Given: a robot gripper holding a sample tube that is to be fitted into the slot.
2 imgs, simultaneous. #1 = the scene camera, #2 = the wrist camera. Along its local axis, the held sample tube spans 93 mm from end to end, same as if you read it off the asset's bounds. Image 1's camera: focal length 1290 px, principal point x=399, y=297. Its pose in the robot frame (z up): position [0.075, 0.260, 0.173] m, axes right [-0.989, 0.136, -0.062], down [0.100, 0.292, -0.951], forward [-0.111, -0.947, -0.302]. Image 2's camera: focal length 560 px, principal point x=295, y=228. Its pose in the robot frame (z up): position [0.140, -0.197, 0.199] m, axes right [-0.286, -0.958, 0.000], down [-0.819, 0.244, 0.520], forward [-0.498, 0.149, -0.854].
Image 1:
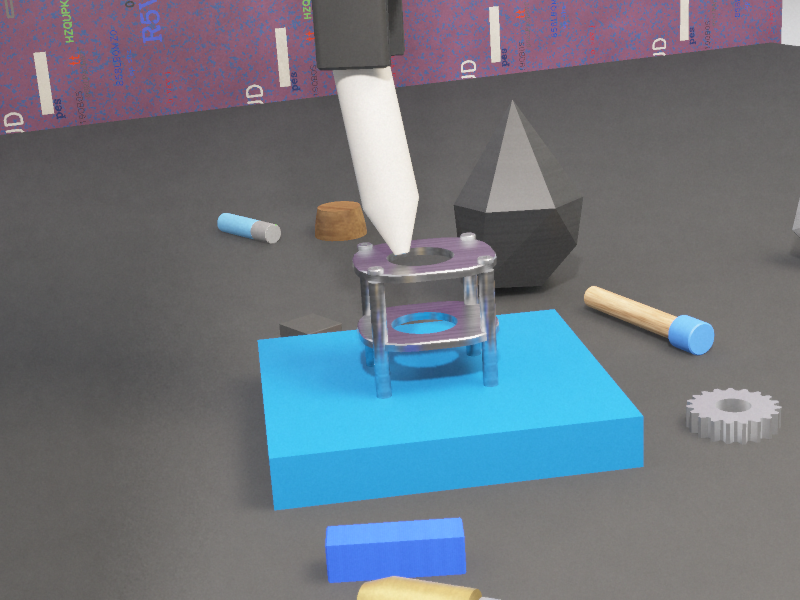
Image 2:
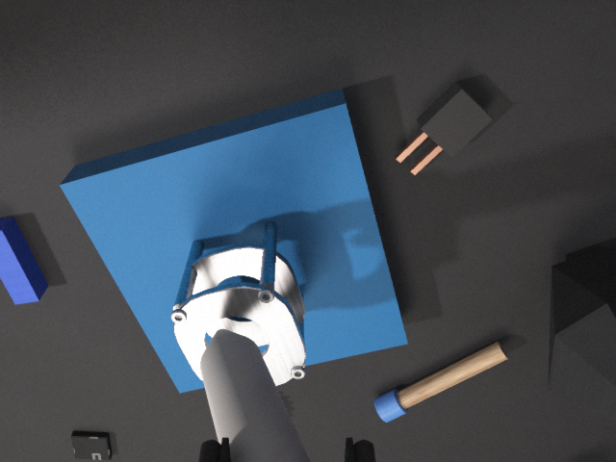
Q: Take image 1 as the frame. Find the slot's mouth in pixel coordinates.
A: x=420, y=256
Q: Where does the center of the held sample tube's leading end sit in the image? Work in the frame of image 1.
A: x=402, y=253
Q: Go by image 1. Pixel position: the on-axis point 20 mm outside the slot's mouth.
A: x=416, y=196
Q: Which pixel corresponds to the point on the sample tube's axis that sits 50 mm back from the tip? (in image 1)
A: x=368, y=103
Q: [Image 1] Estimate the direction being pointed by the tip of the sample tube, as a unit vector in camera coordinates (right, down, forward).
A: [0.21, 0.98, -0.02]
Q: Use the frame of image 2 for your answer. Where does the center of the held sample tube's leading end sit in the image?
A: x=221, y=334
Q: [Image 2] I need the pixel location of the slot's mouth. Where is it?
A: x=237, y=341
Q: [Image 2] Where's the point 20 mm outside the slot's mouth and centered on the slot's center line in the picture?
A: x=231, y=387
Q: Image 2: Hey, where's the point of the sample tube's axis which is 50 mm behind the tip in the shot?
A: x=255, y=433
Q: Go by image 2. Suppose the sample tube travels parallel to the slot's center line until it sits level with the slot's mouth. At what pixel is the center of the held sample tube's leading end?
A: x=222, y=330
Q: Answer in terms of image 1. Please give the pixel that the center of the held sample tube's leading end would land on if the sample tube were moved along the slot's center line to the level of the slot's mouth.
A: x=402, y=260
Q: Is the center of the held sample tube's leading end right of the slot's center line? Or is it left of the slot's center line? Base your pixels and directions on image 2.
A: left
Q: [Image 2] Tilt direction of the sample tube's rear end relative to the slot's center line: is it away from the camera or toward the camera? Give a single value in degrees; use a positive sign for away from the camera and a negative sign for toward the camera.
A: -15
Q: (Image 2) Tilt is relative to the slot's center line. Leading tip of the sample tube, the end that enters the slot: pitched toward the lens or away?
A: Away
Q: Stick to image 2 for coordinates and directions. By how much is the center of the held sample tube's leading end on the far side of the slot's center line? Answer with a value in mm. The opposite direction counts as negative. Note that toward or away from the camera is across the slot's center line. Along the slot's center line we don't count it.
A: -4.4
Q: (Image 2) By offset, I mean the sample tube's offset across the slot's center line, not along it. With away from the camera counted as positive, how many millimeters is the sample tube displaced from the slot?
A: -4.4 mm
